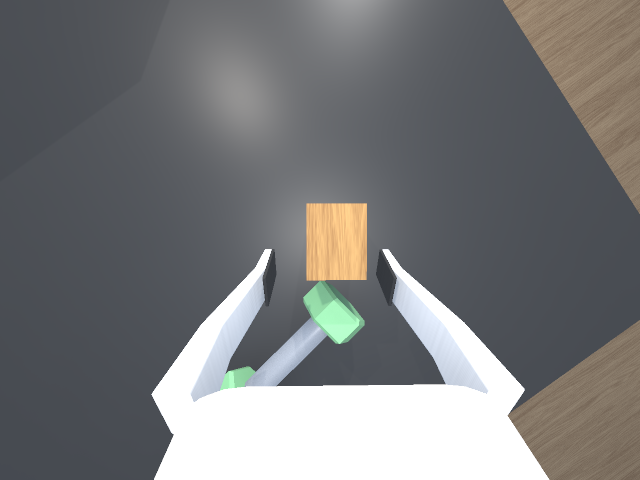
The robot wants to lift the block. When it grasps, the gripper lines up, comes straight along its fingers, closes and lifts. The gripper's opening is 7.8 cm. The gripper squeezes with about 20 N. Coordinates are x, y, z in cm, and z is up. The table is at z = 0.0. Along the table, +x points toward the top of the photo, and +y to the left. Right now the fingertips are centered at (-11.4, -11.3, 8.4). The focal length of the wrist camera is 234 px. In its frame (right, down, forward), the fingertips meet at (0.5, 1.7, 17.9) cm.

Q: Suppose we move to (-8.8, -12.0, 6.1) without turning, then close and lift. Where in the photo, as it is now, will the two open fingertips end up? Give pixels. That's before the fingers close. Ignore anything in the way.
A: (288, 229) and (378, 229)

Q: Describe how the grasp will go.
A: It's held firmly, and lifts cleanly.
